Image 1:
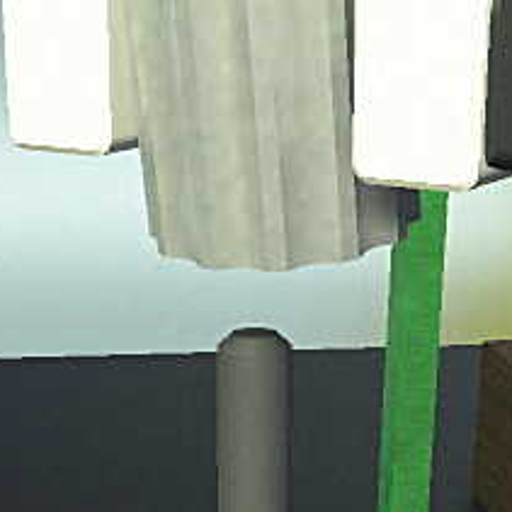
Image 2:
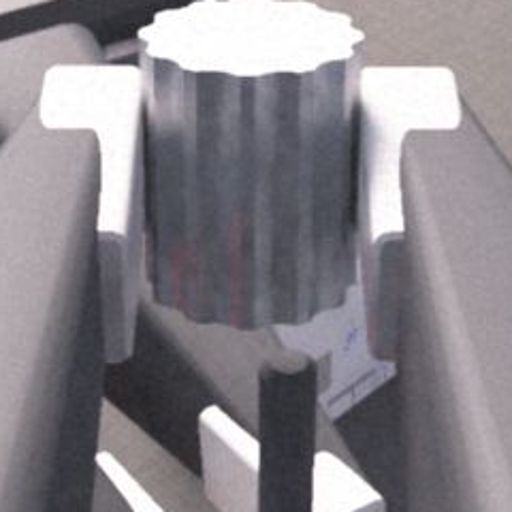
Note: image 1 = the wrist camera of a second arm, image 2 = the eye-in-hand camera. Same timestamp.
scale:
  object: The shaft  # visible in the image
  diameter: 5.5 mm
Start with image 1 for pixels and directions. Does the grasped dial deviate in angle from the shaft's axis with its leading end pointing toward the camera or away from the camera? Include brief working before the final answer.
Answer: If it were straight, the grasped dial would be seen about 80° from end-on
It's seen about 72° from end-on
Its back end leans 80 - 72 = 8° toward the camera, so its leading end points away from the camera
Final answer: Away
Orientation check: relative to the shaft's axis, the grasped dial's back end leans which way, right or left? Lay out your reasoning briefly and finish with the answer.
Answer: Leading end at (284, 224)
10 mm back along its center line: (273, 75)
If it were straight, that would be at (285, 71)
The difference has a component of 12.7 px left
At about 15.17 px/mm, that's 12.7 / 15.17 = 0.8 mm
Its back end leans asin(0.8 / 10) = 5° that way, so its leading end points right
Final answer: Left
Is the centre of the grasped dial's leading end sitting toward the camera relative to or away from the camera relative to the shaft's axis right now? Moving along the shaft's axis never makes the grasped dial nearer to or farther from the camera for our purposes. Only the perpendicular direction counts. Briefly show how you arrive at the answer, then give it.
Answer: Image 1: leading end at (284, 224), shaft at (254, 333)
Image 2: leading end at (251, 278), shaft at (288, 360)
Let g be the gap along the axis, d the offset away from image 1's camera, and s the offset to the right in image 1
s ≈ 2.1 mm
In image 1 it looks 7.3 mm out along the axis: 0.97 g + 0.23 d = 7.3
In image 2 it looks 7.2 mm out along the axis: 0.76 g - 0.54 d - 0.36 s = 7.2
Solving: g = 8.3 mm, d = -3.1 mm
Final answer: Toward
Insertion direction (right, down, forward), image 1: [0.00, 0.91, 0.42]
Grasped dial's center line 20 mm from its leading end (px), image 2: (251, 67)
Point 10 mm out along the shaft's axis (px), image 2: (290, 272)
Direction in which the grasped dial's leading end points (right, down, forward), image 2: [-0.01, 0.91, 0.41]
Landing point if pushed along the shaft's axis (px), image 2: (251, 349)
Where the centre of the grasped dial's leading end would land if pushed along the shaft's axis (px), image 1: (284, 343)
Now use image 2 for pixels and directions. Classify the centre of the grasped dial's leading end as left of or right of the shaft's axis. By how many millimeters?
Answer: Left, 3.4 mm
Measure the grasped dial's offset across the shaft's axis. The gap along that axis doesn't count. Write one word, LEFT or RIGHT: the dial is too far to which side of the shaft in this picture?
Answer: LEFT
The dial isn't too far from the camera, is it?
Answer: Yes, it is.
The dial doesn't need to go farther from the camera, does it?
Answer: No, it doesn't.
